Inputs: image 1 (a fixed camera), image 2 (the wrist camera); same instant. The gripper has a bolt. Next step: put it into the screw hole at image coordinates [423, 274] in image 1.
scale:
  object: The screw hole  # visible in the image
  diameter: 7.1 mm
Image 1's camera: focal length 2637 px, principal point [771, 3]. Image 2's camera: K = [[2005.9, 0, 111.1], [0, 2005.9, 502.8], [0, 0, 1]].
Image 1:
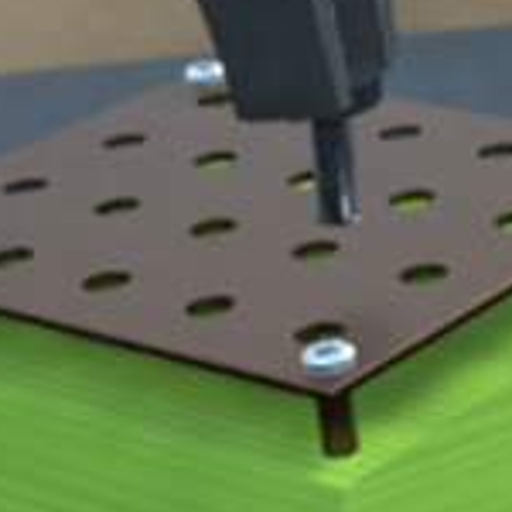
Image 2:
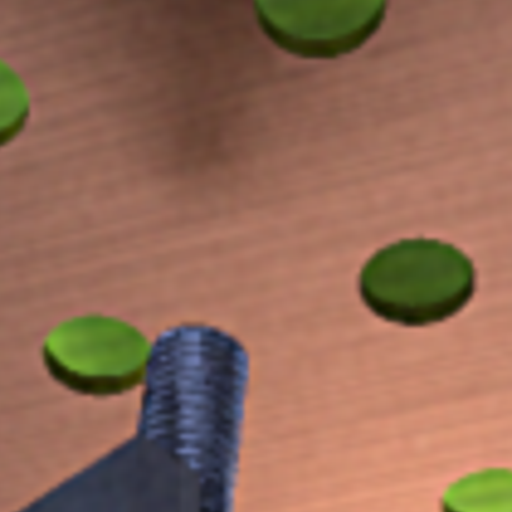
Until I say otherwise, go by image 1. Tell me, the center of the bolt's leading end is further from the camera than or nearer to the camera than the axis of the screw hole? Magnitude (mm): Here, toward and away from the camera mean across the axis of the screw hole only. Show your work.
Image 1: tip at [337, 219], screw hole at [423, 274]
Image 2: tip at [199, 357], screw hole at [97, 356]
Let g be the gap along the axis, d the offset away from image 1's camera, and s the offset to the right in image 1
s ≈ -10.7 mm
In image 1 it looks 9.1 mm out along the axis: 0.92 g + 0.39 d + 0.01 s = 9.1
In image 2 it looks 5.8 mm across the axis (right is positive): 0.94 d - 0.33 s = 5.8
Solving: g = 9.0 mm, d = 2.4 mm
Final answer: 2.4 mm further
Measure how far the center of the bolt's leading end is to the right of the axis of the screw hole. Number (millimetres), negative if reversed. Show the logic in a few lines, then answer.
Tip at [337, 219], screw hole at [423, 274]
Gap along the axis ≈ 9.0 mm
Pushed straight in, it lands at [345, 279]
Its miss has a component of 77.6 px to the left
Scale that way ≈ 7.26 px/mm
Offset = 77.6 / 7.26 = 10.7 mm
Final answer: -10.7
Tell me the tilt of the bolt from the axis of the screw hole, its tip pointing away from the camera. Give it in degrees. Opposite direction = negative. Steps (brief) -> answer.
Tip at [337, 219]
10 mm back along its center line: [333, 152]
If it were straight, that would be at [327, 151]
The difference has a component of 0.9 px nearer to the camera
At about 2.49 px/mm, that's 0.9 / 2.49 = 0.4 mm
Its tail end leans asin(0.4 / 10) = 2° that way, so its tip points further from the camera
Final answer: 2
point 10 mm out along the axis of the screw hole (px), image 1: [414, 207]
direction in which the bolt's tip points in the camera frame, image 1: [0.00, 0.95, 0.33]
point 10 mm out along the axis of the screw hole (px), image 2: [86, 470]
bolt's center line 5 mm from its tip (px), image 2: [190, 422]
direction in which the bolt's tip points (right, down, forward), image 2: [0.13, -0.77, 0.63]
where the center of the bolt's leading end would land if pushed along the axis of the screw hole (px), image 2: [204, 255]
